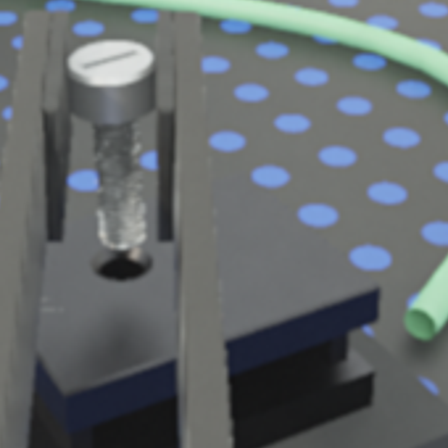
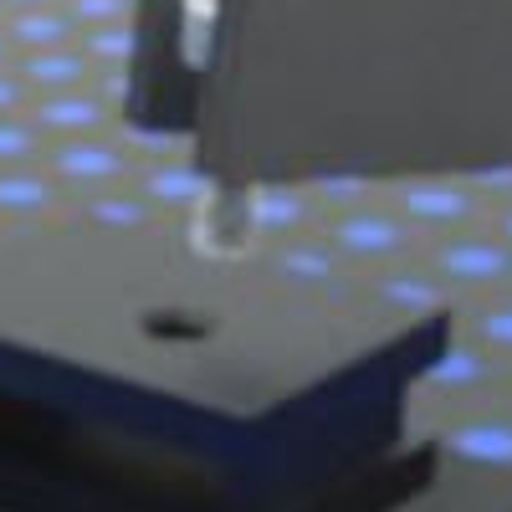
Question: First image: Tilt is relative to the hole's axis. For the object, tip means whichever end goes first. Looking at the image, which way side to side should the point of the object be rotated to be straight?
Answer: Left

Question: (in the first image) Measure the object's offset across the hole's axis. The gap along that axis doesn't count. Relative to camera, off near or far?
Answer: Near
